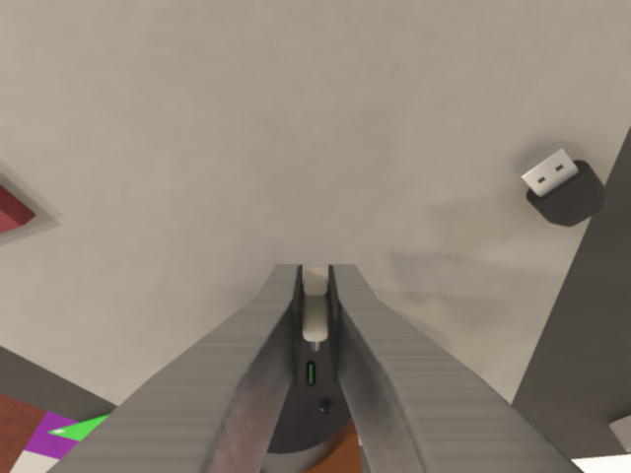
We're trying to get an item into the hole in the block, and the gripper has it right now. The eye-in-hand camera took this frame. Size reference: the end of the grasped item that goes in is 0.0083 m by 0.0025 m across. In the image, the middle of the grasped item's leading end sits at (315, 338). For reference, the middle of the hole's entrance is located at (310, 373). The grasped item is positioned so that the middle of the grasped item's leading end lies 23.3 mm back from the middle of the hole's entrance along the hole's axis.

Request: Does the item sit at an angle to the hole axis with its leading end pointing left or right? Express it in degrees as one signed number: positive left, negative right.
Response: -3.6
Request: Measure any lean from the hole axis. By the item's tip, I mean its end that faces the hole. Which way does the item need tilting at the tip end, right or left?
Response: Left
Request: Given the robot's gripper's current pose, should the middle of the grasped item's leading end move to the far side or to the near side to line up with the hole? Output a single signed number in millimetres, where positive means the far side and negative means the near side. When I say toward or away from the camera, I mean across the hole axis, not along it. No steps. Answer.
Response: 0.1
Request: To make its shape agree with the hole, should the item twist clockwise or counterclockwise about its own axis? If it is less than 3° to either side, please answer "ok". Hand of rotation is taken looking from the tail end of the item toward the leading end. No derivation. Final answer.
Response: ok
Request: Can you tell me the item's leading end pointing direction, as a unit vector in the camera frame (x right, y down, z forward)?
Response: [0.00, 0.75, 0.66]
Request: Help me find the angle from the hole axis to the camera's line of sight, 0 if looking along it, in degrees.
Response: 24.1
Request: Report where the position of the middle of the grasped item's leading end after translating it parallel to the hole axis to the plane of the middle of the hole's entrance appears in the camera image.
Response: (311, 373)
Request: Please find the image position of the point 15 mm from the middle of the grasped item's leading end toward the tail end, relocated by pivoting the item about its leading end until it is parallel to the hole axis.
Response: (319, 308)
